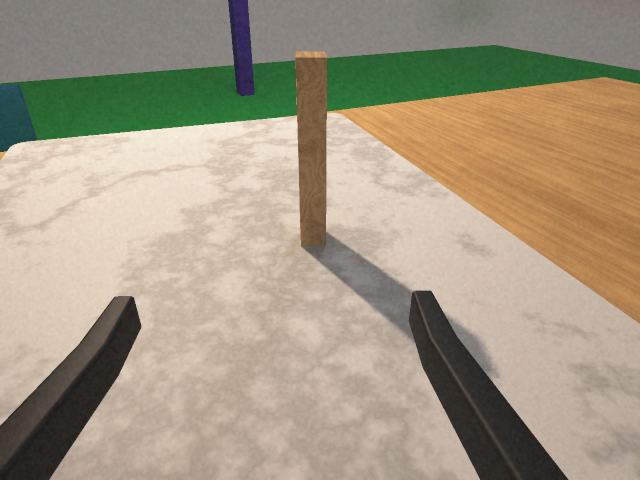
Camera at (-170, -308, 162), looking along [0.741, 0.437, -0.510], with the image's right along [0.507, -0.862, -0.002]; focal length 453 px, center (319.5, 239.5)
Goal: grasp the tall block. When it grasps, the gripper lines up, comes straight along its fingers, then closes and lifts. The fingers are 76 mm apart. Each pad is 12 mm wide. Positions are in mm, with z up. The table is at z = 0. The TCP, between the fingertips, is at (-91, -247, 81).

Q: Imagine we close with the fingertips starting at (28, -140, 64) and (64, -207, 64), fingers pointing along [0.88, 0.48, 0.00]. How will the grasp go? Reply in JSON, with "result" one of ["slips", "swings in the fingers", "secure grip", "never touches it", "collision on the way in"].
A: {"result": "never touches it"}
